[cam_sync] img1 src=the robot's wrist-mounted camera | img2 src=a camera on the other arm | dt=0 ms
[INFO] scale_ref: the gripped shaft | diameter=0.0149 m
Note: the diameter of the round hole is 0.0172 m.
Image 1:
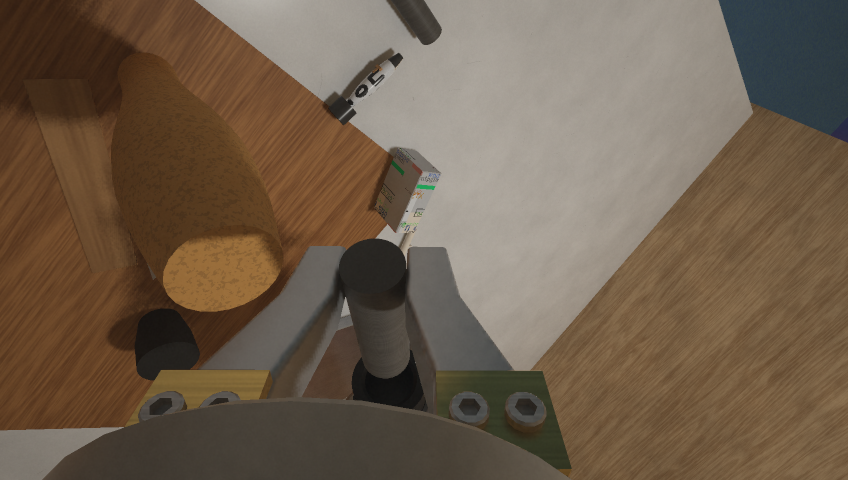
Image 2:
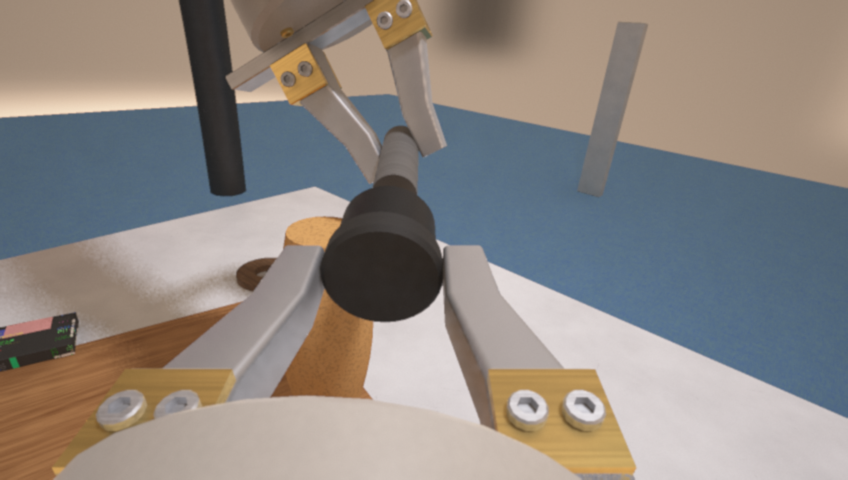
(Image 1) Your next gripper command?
It's lined up and straight, so push it straight in.
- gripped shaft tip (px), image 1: [386, 355]
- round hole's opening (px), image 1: [389, 378]
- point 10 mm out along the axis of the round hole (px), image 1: [387, 368]
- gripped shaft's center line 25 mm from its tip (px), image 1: [380, 317]
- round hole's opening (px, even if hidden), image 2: [388, 228]
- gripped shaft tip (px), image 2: [394, 195]
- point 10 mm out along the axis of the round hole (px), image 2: [391, 211]
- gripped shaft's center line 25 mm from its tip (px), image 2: [398, 166]
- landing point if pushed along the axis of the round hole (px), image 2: [389, 228]
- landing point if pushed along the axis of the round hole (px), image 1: [389, 378]
